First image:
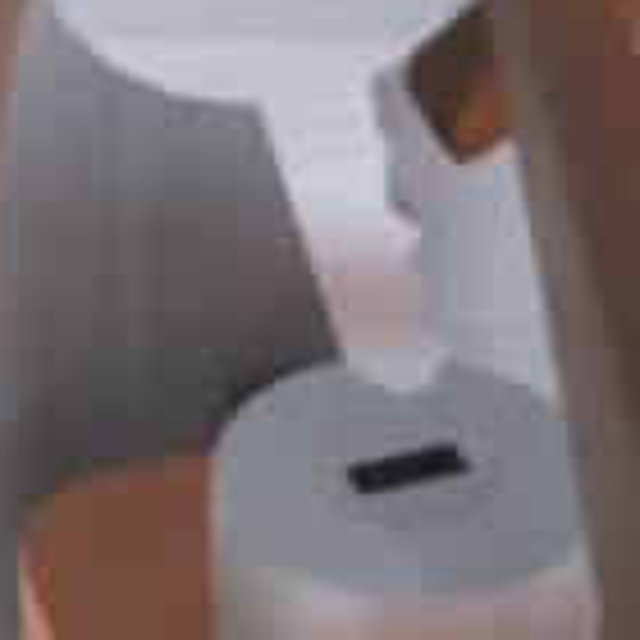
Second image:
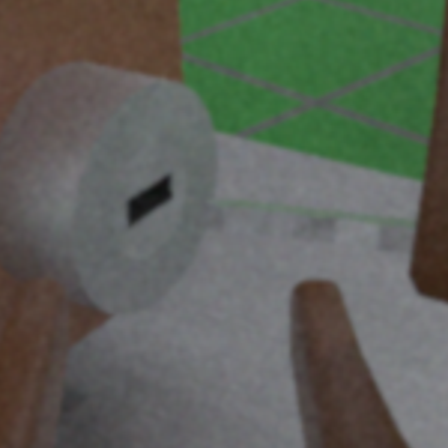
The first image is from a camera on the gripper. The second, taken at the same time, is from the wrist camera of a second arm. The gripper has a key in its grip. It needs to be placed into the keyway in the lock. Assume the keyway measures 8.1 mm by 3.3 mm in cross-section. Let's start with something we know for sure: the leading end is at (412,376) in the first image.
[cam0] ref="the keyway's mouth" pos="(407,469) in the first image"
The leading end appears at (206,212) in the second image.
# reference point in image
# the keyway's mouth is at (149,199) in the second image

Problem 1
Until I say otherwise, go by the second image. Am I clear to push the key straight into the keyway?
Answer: Not yet. Tilt the key's back end 8° toward the bottom of the picture and 14° to the near side, pivoting on its leading end. Turn it 20° counterclockwise, as seen from its back end. Then slide it straight in.
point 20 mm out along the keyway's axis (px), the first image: (414,206)
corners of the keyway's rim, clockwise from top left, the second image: (125,200), (170,171), (172,198), (127,228)
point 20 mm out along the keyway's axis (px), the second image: (309,244)
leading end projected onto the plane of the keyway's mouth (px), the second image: (149,196)
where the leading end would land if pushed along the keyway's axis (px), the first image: (409,472)

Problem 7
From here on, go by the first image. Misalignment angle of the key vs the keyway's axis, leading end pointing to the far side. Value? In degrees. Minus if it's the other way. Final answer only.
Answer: 7

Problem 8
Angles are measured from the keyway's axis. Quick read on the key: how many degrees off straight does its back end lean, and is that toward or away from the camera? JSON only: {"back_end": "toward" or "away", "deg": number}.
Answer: {"back_end": "toward", "deg": 7}
